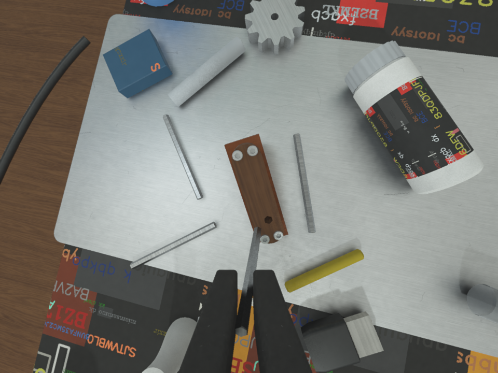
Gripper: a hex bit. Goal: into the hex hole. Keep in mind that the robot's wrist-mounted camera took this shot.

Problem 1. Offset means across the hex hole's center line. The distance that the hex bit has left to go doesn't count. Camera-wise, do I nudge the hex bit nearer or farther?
nearer

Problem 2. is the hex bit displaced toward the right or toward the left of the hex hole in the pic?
toward the left

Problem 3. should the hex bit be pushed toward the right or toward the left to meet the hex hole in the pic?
toward the right

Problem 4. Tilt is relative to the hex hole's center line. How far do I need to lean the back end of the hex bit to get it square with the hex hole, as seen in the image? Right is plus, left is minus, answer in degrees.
8°

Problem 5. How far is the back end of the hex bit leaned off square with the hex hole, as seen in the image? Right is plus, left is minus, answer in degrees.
-8°
